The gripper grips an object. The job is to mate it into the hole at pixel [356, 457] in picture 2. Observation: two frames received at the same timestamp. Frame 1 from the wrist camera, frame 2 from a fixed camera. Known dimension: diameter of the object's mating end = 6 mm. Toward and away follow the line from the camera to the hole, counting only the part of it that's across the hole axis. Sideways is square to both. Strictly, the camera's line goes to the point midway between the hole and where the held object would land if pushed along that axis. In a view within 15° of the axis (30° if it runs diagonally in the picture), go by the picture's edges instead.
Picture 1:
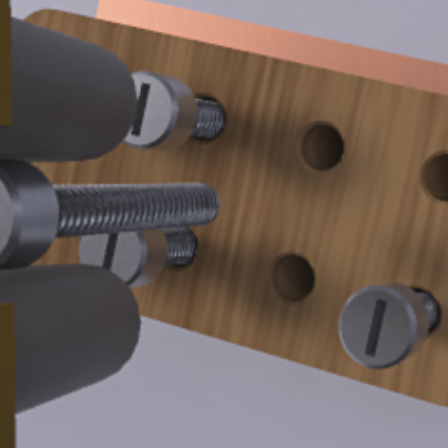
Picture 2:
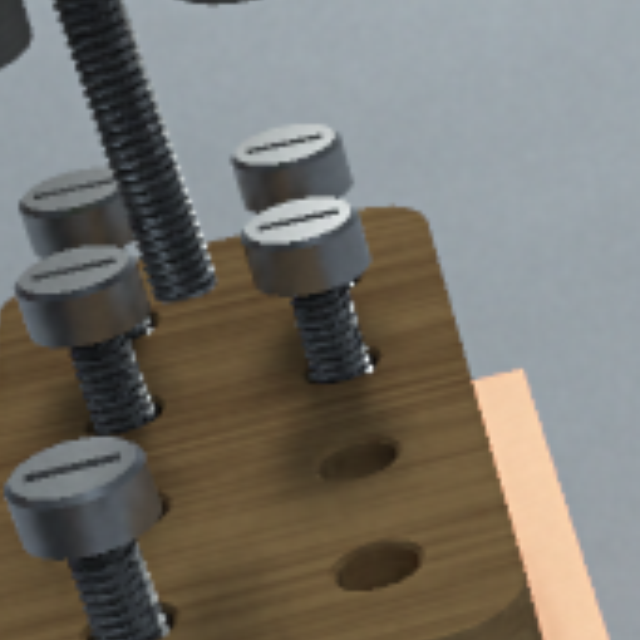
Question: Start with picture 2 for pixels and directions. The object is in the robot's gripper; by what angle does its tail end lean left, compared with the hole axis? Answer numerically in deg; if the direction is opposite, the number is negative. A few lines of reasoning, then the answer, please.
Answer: Tip at (185, 290)
20 mm back along its center line: (118, 90)
If it were straight, that would be at (122, 89)
The difference has a component of 4.6 px left
At about 11.88 px/mm, that's 4.6 / 11.88 = 0.4 mm
Its tail end leans asin(0.4 / 20) = 1° that way, so its tip points right
Answer: +1
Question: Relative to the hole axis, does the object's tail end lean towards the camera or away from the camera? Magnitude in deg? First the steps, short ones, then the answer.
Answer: If it were straight, the object would be seen about 67° from end-on
It's seen about 67° from end-on
Its tail end leans 67 - 67 = 0°
Answer: 0°
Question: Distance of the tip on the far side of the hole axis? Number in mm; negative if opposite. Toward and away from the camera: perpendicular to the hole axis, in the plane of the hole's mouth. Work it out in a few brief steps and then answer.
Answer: Picture 2: tip at (185, 290), hole at (356, 457)
Picture 1: tip at (202, 204), hole at (320, 147)
Let g be the gap along the axis, d the offset away from picture 2's camera, and s the offset to the right in picture 2
s ≈ -10.3 mm
In picture 2 it looks 18.9 mm out along the axis: 0.89 g + 0.45 d + 0.01 s = 18.9
In picture 1 it looks 15.2 mm out along the axis: 0.43 g + 0.9 d - 0.05 s = 15.2
Solving: g = 17.3 mm, d = 8.1 mm
Answer: +8.1
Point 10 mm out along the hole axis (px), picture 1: (290, 143)
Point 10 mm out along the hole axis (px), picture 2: (330, 364)
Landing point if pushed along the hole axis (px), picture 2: (236, 450)
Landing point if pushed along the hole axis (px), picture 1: (263, 203)
